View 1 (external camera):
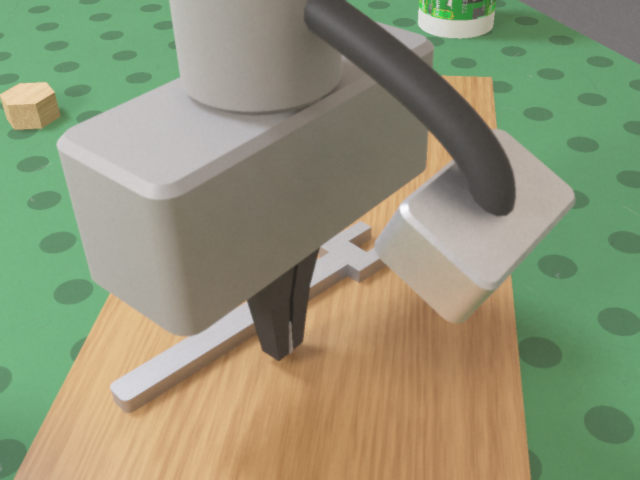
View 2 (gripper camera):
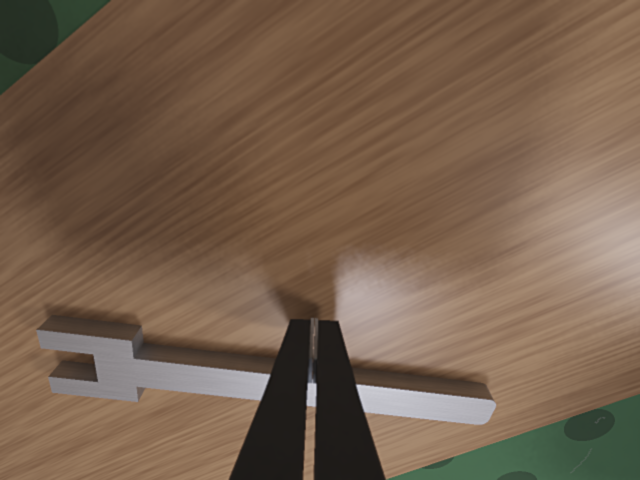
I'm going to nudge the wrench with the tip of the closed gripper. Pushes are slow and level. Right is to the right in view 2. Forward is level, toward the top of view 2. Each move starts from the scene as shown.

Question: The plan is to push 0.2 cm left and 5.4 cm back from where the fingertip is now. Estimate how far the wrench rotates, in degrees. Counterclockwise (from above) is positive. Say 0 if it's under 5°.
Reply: -29

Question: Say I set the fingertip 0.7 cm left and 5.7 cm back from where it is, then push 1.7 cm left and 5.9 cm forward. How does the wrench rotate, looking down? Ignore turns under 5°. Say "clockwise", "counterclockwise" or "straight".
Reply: counterclockwise

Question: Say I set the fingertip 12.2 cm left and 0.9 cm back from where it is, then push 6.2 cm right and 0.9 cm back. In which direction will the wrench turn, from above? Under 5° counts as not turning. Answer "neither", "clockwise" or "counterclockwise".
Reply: neither

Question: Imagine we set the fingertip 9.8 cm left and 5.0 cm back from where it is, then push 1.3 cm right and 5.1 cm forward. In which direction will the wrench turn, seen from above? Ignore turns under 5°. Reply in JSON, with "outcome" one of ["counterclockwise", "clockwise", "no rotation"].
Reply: {"outcome": "clockwise"}

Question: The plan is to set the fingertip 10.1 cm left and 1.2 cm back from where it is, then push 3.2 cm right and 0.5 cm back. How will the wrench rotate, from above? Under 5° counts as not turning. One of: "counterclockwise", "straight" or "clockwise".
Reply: straight
